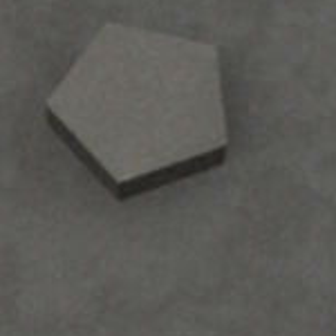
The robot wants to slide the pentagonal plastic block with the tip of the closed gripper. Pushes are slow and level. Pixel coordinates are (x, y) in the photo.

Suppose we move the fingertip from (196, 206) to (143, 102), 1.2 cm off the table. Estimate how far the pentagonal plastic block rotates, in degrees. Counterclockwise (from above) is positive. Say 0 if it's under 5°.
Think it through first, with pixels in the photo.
In the photo, it goes mostly up.
The center of mass is at (142, 108). Projected to the push's height, it's at (142, 103).
The push's line passes through the center of mass.
Pushing up, through the center of mass, slides it with almost no turn.
Answer: 0
